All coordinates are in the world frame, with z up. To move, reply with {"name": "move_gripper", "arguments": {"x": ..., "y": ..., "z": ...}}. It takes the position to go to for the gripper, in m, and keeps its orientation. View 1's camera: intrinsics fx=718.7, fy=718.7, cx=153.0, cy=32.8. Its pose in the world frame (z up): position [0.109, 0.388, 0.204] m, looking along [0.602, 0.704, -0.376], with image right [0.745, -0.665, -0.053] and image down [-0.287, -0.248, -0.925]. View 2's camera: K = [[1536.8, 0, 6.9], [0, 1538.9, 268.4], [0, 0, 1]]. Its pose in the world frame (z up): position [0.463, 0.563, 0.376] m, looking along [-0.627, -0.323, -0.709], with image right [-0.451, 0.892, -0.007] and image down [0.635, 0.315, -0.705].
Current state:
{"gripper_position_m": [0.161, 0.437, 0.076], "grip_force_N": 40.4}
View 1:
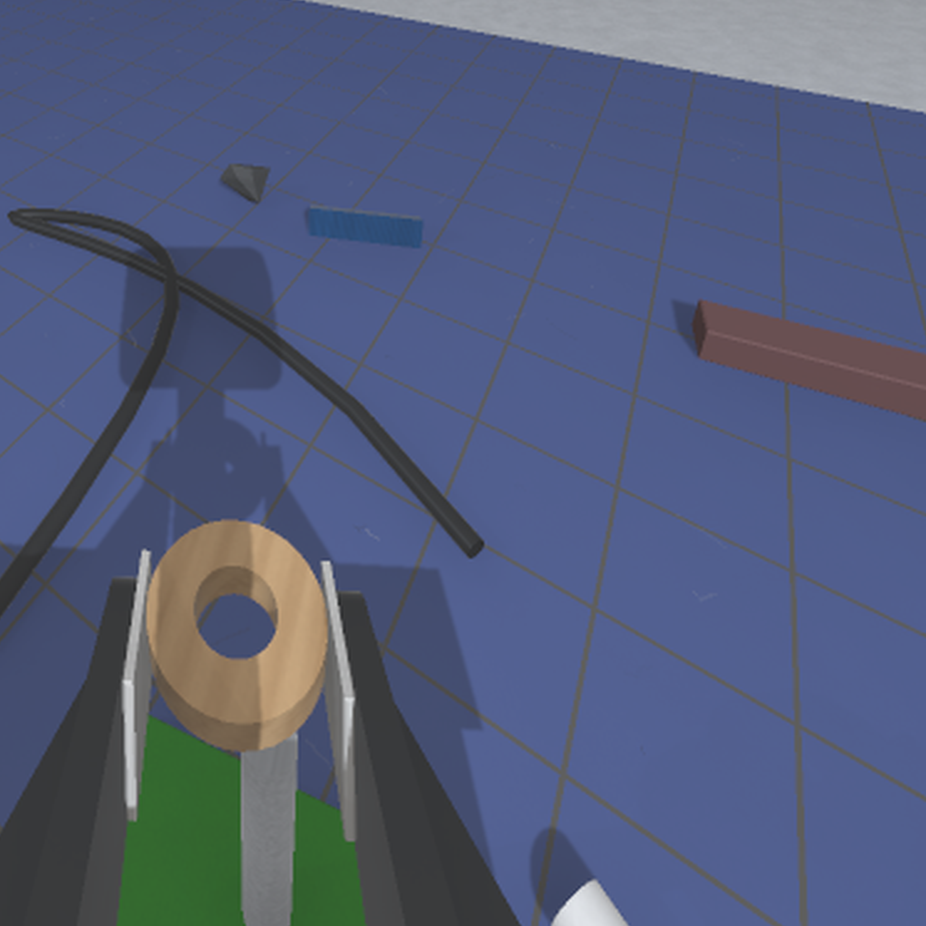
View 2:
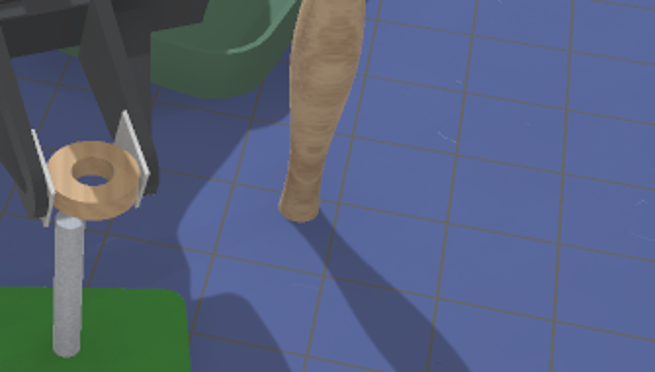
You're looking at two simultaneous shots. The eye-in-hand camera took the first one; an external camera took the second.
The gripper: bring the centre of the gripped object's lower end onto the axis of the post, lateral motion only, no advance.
{"name": "move_gripper", "arguments": {"x": 0.161, "y": 0.430, "z": 0.076}}
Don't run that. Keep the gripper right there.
{"name": "move_gripper", "arguments": {"x": 0.161, "y": 0.437, "z": 0.076}}
